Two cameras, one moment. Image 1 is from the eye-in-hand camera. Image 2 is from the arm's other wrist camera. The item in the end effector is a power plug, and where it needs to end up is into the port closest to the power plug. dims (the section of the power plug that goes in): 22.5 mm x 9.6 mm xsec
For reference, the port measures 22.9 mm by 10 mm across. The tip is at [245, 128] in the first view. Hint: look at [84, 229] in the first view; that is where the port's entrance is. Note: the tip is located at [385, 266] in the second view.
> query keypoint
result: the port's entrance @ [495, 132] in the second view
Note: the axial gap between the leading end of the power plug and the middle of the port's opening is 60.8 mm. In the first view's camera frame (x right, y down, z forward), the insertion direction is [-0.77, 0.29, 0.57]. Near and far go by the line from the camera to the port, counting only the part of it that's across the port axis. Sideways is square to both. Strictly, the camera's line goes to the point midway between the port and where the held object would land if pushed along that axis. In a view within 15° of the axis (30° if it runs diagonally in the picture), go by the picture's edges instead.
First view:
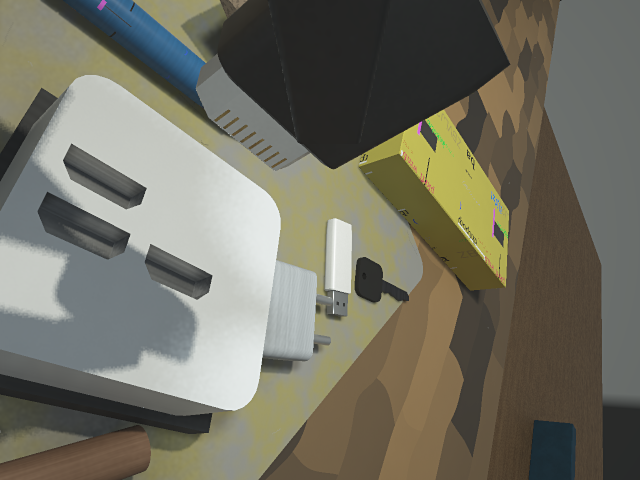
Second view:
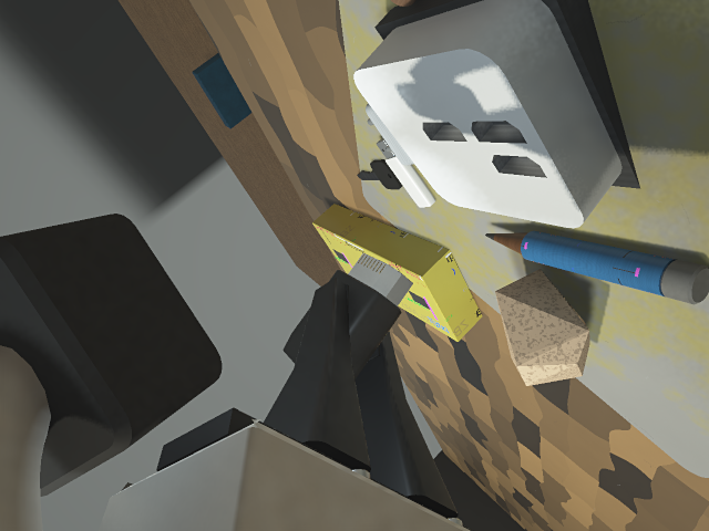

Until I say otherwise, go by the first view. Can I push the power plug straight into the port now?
No. Tilt the power plug's rear end 5° toward the viewer, pivoting on its tip. Then push it straight in.
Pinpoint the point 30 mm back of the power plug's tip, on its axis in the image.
[389, 27]
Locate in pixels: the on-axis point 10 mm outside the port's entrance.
[104, 217]
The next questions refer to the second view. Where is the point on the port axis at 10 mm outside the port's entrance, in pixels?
[478, 153]
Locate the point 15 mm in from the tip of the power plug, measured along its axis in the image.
[358, 303]
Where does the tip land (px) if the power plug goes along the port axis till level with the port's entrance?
[494, 132]
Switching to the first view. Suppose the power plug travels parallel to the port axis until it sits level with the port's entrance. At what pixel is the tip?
[85, 230]
